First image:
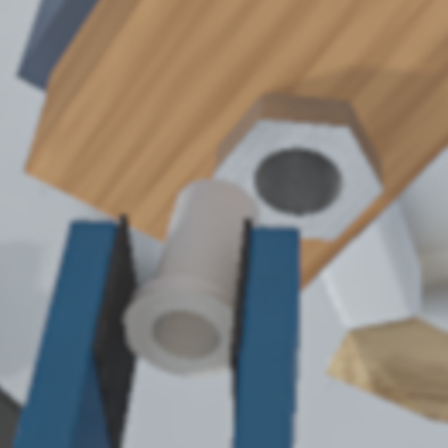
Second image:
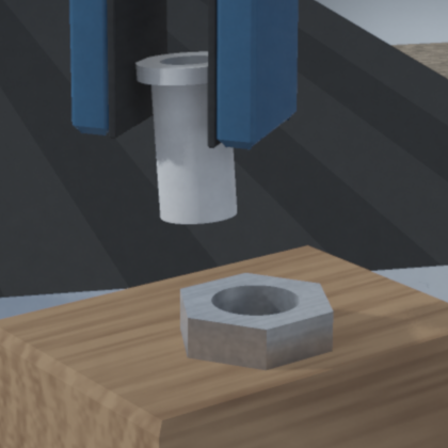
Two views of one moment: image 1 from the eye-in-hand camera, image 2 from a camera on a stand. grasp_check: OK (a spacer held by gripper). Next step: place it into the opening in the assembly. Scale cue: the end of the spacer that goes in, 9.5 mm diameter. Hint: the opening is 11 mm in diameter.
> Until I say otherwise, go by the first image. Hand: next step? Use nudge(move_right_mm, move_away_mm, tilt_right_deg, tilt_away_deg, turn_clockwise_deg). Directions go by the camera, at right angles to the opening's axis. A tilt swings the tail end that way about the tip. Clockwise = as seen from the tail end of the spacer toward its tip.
nudge(8.9, 2.5, 5, 2, 0)
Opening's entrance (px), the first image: (298,182)
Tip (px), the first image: (218,211)
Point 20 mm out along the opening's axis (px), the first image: (290,304)
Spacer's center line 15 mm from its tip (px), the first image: (194,304)
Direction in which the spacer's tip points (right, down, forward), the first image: [0.10, -0.70, 0.71]
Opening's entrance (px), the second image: (255,300)
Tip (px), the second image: (198,214)
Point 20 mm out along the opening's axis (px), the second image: (257,144)
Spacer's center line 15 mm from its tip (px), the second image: (191,96)
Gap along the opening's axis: 9.2 mm
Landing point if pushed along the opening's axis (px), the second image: (199,283)
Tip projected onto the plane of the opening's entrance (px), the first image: (225,158)
